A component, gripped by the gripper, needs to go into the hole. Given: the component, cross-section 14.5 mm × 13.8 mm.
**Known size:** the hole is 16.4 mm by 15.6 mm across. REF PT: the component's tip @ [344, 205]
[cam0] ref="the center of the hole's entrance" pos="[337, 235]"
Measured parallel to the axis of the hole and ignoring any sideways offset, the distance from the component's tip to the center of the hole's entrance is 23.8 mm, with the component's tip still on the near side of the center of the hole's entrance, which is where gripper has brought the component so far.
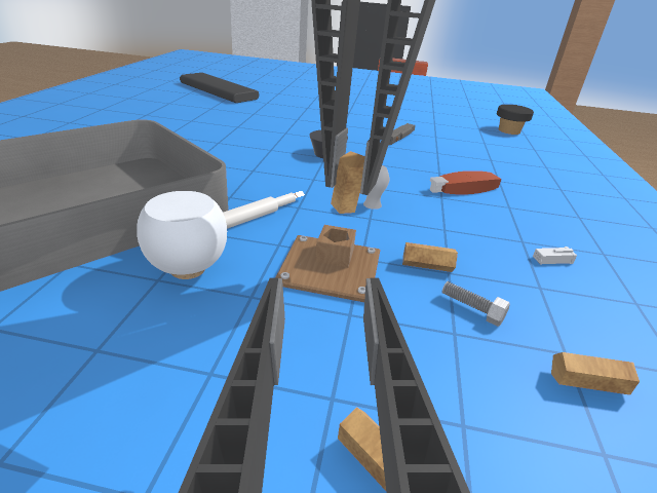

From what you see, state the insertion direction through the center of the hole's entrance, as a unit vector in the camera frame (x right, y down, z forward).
[-0.07, 0.84, 0.54]
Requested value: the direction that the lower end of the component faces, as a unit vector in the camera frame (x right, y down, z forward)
[-0.14, 0.68, 0.72]
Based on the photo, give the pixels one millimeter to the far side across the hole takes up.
0.9
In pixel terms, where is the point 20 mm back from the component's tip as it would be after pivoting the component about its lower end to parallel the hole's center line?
[347, 172]
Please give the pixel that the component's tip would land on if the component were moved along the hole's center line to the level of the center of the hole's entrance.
[340, 241]
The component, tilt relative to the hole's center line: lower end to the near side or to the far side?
far side
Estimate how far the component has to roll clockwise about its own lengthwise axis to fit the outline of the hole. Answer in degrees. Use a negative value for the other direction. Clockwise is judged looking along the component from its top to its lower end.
-8
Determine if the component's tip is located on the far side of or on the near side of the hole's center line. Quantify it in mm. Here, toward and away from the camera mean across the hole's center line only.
7 mm to the near side
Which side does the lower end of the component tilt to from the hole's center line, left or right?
left
